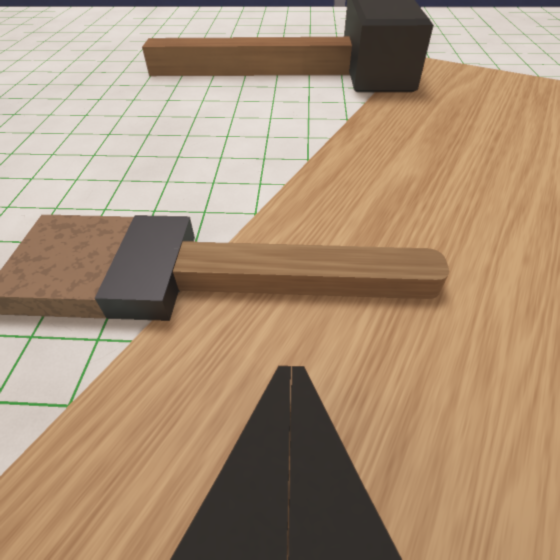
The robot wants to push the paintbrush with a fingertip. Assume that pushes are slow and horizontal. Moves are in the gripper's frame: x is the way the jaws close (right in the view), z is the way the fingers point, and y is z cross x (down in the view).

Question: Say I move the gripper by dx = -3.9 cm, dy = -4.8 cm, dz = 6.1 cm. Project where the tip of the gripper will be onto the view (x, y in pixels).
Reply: (211, 230)

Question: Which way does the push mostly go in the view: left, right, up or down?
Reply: up

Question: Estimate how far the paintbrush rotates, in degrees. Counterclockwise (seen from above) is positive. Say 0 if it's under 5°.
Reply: 25

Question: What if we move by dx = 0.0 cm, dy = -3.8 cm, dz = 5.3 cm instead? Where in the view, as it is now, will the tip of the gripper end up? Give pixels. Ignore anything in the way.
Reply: (293, 255)

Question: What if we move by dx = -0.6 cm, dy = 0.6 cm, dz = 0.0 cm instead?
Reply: (273, 404)
